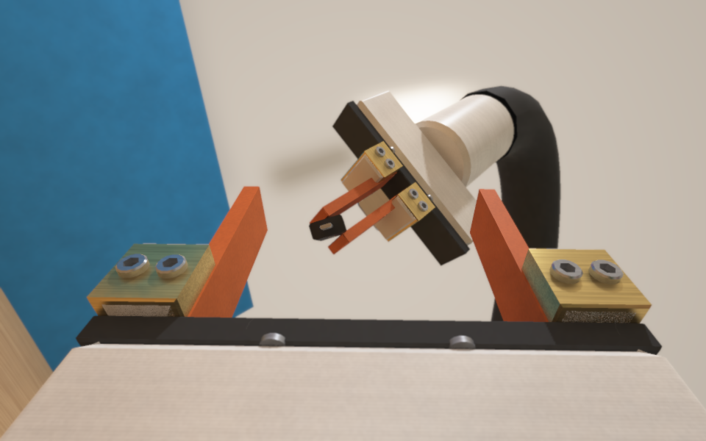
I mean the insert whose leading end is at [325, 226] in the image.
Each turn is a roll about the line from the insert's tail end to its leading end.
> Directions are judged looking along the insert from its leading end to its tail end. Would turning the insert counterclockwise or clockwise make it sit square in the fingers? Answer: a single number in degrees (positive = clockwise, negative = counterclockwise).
-20
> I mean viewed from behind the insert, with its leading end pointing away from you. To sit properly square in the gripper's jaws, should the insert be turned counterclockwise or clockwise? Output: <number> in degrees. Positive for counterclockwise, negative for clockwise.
-20
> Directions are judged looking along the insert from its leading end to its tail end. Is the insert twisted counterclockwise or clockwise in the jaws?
clockwise
